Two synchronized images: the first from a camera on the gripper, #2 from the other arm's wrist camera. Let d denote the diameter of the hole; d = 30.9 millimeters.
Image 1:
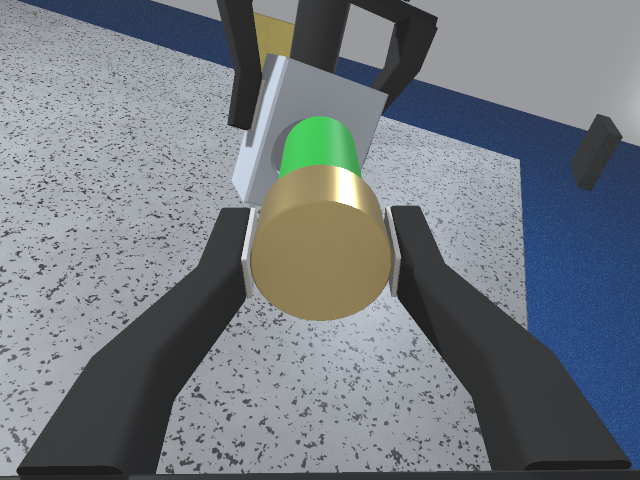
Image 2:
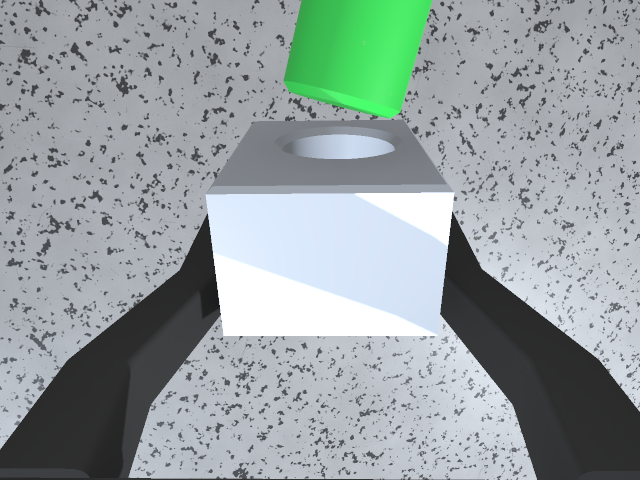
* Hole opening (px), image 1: [308, 157]
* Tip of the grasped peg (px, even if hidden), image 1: [319, 150]
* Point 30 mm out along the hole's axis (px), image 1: [331, 175]
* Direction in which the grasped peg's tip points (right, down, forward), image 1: [0.00, -0.50, 0.87]
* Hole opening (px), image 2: [338, 140]
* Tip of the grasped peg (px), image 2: [339, 105]
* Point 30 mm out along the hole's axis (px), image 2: [338, 19]
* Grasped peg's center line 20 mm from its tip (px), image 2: [361, 21]
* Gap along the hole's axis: 0.011 m
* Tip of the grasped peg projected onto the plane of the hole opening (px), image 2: [339, 146]
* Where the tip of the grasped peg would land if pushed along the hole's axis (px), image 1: [312, 145]

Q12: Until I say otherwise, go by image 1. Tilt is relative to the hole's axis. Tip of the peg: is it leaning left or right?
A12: Right.

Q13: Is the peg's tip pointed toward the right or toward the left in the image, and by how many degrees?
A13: Toward the right, 18°

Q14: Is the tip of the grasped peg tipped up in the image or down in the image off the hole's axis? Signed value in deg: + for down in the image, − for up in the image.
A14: -6

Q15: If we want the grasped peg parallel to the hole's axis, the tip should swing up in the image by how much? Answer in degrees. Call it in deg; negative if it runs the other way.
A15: -6

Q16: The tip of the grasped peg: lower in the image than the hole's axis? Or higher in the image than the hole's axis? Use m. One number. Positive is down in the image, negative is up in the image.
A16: -0.006

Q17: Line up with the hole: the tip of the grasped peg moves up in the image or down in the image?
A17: Down

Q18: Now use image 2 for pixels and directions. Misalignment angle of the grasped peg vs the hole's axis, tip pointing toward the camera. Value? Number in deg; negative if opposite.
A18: +12
